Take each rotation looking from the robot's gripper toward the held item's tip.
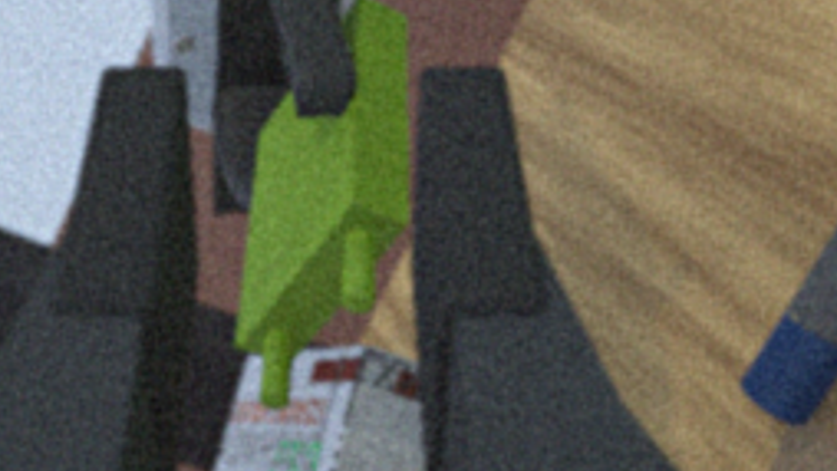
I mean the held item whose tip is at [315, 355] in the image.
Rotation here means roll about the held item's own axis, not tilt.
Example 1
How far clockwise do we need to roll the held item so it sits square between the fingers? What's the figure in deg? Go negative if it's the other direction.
+26
